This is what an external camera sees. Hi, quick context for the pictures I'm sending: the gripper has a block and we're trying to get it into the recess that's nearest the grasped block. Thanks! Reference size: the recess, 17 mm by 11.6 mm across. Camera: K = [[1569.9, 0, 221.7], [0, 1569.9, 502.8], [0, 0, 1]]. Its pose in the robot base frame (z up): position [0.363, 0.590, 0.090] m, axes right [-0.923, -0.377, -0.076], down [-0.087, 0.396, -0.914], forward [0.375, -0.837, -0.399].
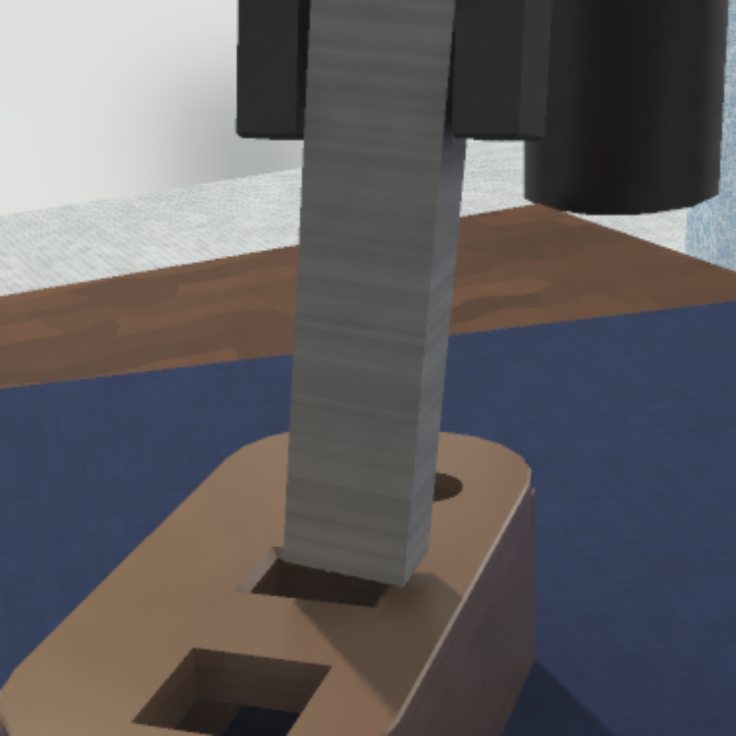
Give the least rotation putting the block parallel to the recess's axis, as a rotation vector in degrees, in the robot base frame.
[0, 6, 0]

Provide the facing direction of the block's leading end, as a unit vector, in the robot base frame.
[0.11, 0.01, -0.99]

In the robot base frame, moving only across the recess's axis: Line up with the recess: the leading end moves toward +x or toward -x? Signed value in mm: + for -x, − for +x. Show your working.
Move to the right ≈ -4.5 mm, along [-0.94, -0.34, 0.00]
Move away from the viewer ≈ 1.2 mm, along [0.34, -0.94, 0.00]
x: -4.5 × -0.94 + 1.2 × 0.34 = 4.6 mm
So: -4.6

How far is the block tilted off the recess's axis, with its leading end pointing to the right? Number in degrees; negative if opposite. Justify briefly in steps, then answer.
Leading end at [355, 557]
50 mm back along its center line: [383, 175]
If it were straight, that would be at [338, 173]
The difference has a component of 45.0 px to the right
At about 8.62 px/mm, that's 45.0 / 8.62 = 5.2 mm
Its tail end leans asin(5.2 / 50) = 6° that way, so its leading end points to the left
So: -6

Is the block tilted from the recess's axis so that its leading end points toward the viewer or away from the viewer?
away

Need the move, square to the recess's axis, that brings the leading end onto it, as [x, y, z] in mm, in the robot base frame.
[4.7, 0.4, 0.0]

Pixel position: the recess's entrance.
[321, 575]

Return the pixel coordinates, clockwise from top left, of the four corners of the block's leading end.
[311, 528], [428, 553], [403, 589], [282, 562]

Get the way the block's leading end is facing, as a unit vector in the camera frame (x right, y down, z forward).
[-0.03, 0.90, 0.43]

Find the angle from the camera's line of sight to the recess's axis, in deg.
64°

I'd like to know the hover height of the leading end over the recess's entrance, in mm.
2.9 mm

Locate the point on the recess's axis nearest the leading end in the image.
[320, 555]

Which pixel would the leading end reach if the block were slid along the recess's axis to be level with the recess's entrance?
[356, 578]
